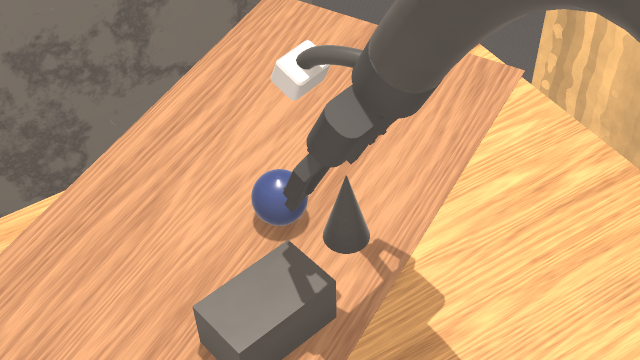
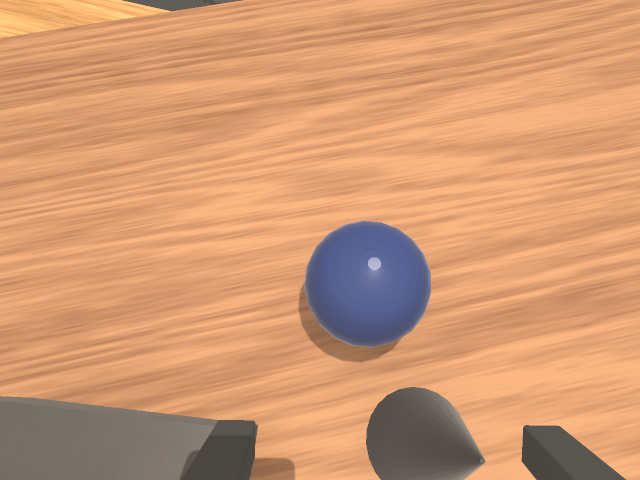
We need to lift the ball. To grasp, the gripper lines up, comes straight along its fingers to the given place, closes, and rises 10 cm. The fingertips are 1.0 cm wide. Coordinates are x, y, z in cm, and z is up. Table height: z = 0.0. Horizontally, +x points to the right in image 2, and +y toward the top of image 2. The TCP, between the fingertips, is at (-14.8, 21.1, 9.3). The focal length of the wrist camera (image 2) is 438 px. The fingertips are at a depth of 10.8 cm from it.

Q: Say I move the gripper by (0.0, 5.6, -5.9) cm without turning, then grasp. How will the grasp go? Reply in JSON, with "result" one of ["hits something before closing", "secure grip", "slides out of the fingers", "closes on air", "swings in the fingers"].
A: {"result": "secure grip"}

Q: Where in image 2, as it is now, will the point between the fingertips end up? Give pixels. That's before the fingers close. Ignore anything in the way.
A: (360, 287)
